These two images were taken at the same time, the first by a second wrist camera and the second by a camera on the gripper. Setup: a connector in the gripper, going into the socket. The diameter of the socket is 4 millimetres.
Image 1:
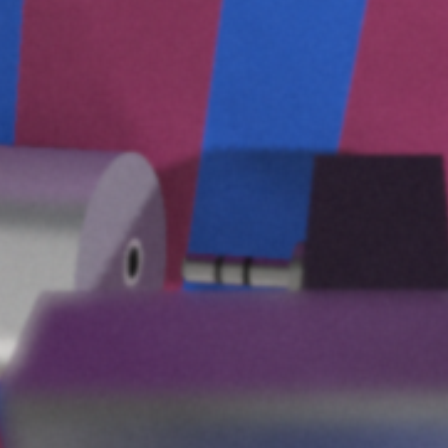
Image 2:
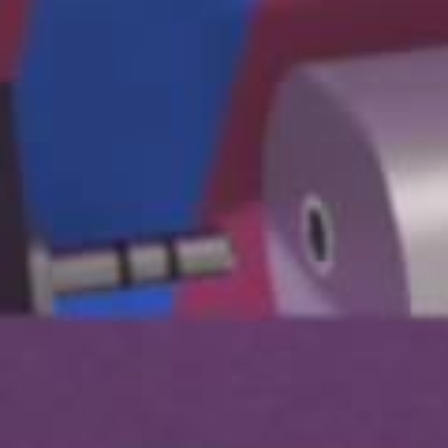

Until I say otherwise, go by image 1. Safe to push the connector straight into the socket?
Yes. It's lined up and straight, so guide it straight in.

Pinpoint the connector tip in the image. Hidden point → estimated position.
x=185, y=266

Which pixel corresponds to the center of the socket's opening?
x=132, y=262

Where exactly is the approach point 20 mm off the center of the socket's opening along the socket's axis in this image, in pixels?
x=291, y=273

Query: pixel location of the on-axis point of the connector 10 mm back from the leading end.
x=264, y=272

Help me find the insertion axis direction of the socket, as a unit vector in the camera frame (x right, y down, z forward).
[-0.98, -0.04, 0.18]

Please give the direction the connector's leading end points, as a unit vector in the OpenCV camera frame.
[-0.98, -0.04, 0.18]

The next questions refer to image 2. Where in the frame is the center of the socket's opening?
x=317, y=235

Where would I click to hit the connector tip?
x=228, y=249

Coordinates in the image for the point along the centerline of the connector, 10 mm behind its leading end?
x=94, y=267

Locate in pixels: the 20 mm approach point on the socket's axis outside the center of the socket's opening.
x=49, y=272

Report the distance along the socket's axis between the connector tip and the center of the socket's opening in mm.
6.8 mm

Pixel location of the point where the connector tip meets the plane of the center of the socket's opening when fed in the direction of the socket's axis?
x=318, y=237

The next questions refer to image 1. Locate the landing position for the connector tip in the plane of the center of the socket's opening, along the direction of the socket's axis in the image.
x=132, y=263

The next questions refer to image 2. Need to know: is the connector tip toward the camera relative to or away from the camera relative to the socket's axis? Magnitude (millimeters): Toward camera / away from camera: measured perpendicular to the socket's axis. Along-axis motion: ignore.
0.1 mm toward
